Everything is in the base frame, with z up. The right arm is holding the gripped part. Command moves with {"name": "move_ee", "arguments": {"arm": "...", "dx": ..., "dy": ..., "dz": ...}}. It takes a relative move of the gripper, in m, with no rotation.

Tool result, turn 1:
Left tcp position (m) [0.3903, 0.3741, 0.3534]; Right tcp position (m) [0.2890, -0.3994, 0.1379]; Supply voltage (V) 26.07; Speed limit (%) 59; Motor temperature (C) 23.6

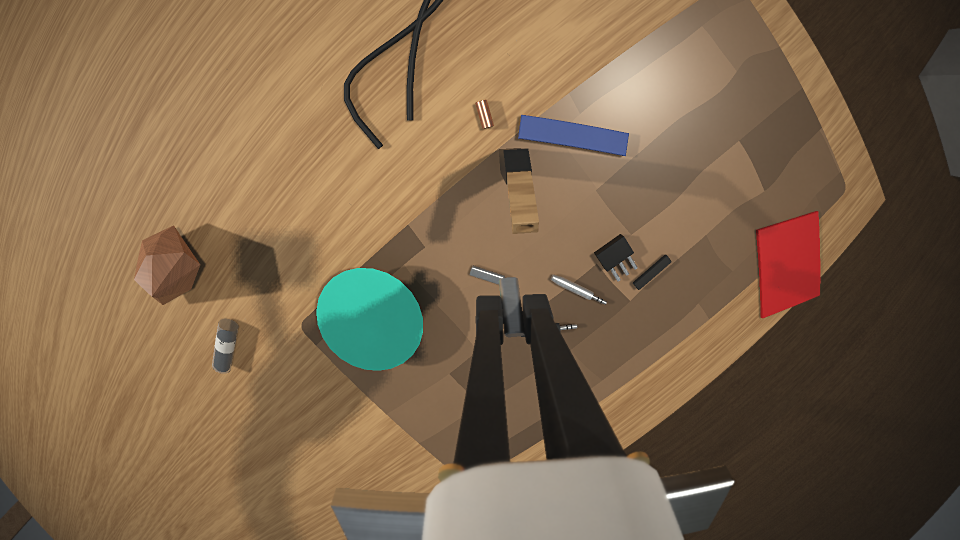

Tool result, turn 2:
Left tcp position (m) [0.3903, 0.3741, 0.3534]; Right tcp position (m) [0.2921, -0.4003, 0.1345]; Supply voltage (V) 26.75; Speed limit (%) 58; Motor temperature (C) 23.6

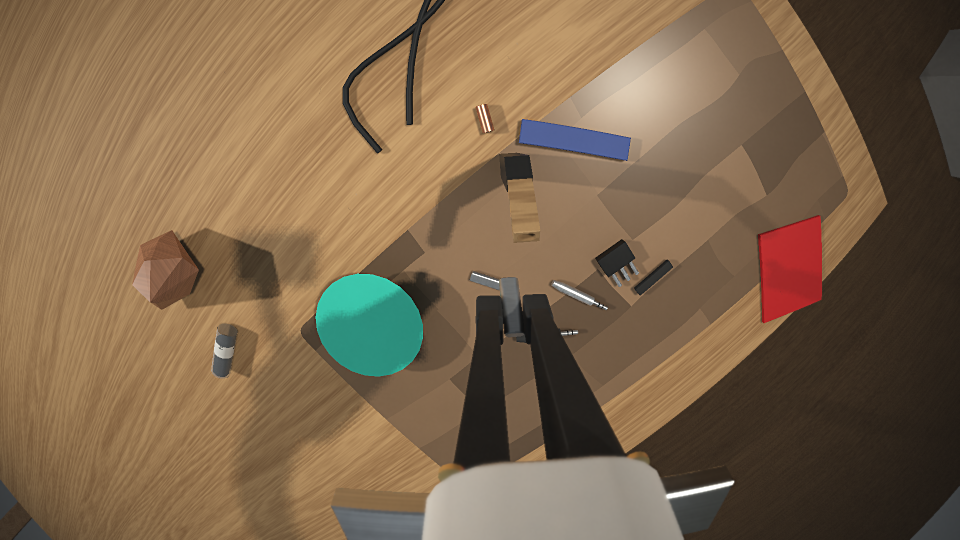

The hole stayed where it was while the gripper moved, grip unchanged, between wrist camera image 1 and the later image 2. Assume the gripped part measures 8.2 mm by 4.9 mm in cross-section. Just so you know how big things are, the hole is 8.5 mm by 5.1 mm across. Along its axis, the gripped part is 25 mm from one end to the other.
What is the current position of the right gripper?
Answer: [0.2921, -0.4003, 0.1345]

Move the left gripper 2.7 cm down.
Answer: {"name": "move_ee", "arguments": {"arm": "left", "dx": 0.0000, "dy": 0.0000, "dz": -0.0270}}

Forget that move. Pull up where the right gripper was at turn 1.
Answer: [0.2890, -0.3994, 0.1379]

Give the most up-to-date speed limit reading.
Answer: 58%
